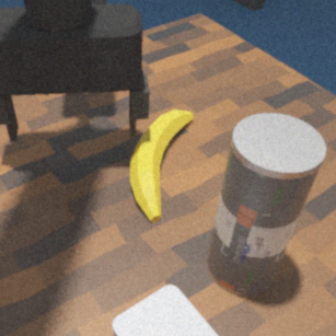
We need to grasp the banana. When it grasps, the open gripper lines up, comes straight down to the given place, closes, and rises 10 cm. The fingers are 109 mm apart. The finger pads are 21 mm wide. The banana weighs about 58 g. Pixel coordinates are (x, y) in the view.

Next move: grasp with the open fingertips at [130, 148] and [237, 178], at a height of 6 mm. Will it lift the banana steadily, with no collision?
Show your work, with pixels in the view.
Way in: clear.
The fingers overlap it by 18 mm from their tips.
Width at the pads: 29 mm
Once gripped, the pads press on it about 5° from head-on.
Weight: about 58 g
Center of mass: [155, 152], 6 mm horizontally from the middle of where it's gripped
The pads can hold that.
Answer: Yes.
